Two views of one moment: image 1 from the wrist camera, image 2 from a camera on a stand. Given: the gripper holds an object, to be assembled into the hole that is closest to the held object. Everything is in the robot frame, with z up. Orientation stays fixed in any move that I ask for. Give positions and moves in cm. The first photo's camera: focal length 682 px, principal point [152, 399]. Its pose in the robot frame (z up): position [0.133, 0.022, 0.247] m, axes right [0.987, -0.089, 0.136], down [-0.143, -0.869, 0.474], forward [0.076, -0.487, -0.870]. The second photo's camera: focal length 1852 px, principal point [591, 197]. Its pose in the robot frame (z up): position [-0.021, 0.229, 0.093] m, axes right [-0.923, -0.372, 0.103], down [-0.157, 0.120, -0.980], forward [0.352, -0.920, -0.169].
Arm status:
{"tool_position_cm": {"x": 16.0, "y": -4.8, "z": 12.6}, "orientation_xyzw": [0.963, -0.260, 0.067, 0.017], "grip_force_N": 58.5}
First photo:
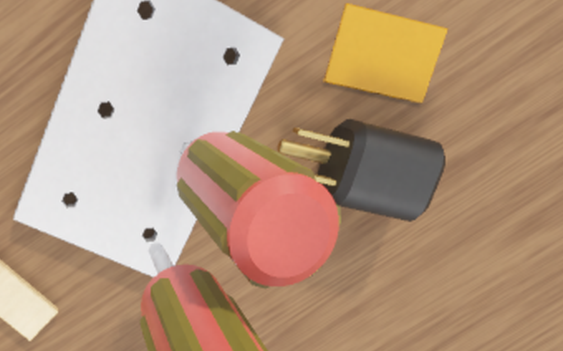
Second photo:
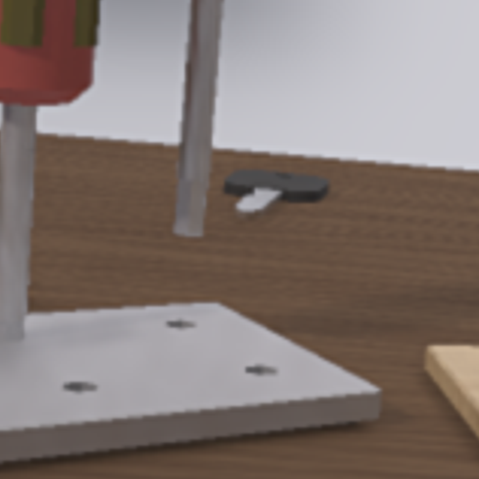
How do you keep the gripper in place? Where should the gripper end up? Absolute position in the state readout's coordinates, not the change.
{"x": 16.0, "y": -4.8, "z": 12.6}

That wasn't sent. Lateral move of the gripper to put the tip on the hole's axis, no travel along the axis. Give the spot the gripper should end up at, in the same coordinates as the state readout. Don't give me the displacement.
{"x": 16.0, "y": -4.7, "z": 12.6}

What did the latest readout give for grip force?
58.5 N
